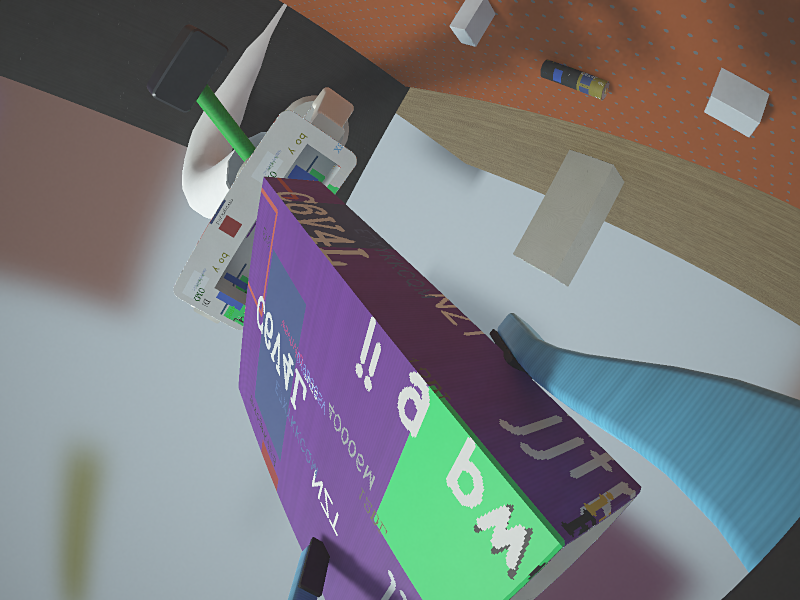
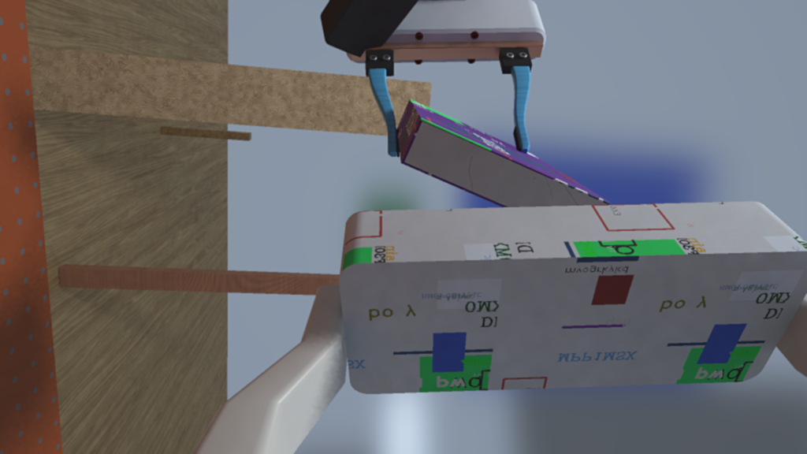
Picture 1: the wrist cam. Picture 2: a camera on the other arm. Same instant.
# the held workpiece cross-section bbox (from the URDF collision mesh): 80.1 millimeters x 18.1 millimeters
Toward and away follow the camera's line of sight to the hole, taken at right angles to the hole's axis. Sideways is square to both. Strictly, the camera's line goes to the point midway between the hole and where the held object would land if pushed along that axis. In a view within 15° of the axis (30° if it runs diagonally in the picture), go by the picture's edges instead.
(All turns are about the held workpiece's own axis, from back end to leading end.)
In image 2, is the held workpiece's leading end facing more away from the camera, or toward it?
Toward
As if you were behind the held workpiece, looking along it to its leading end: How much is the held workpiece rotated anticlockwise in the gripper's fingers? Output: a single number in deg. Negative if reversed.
+25
